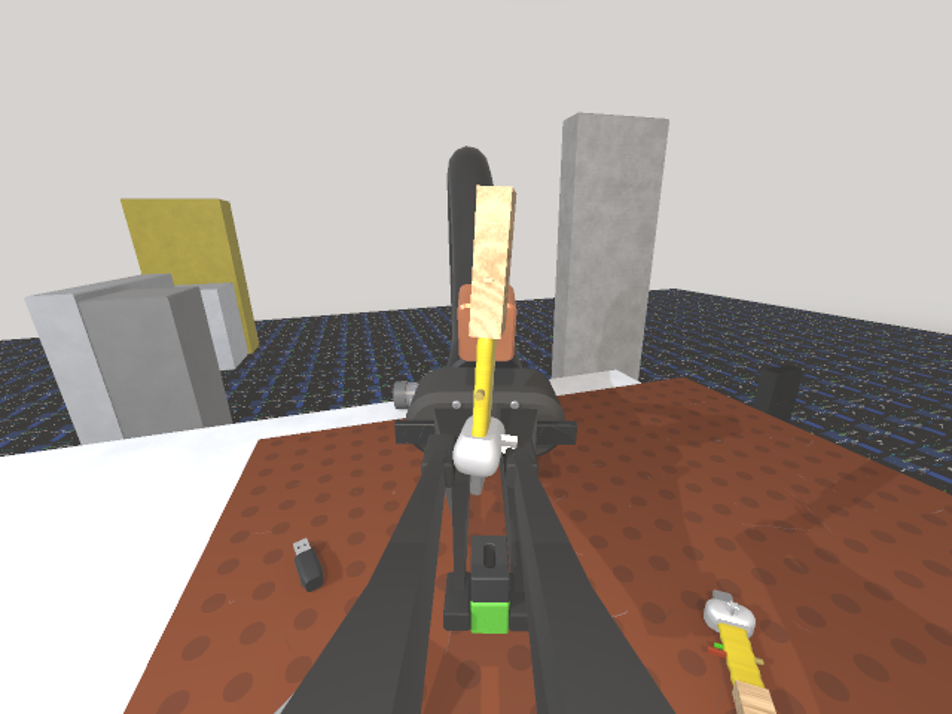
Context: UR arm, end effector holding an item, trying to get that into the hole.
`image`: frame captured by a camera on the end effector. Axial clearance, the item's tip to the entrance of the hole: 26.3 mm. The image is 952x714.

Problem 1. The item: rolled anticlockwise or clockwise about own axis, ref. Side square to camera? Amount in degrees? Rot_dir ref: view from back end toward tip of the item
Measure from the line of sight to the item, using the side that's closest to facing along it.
Clockwise, 8 degrees
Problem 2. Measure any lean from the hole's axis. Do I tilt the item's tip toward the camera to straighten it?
No.
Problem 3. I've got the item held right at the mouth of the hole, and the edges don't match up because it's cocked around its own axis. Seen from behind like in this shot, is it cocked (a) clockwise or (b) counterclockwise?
a
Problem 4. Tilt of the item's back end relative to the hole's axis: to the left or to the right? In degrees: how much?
Right, 3 degrees
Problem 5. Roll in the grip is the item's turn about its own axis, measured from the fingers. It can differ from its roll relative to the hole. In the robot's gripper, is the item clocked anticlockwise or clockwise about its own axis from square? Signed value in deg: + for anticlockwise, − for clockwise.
-10
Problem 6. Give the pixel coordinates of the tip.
(477, 485)
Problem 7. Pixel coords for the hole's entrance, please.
(489, 555)
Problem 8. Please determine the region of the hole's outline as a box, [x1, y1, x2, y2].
[483, 543, 496, 567]
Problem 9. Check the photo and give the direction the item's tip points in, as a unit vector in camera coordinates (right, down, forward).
[-0.06, 0.96, 0.29]
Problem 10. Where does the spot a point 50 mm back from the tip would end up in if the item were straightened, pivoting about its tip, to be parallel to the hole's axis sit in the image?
(477, 321)
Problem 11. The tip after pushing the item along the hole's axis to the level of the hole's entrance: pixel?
(477, 555)
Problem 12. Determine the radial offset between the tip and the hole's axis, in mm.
4.0 mm
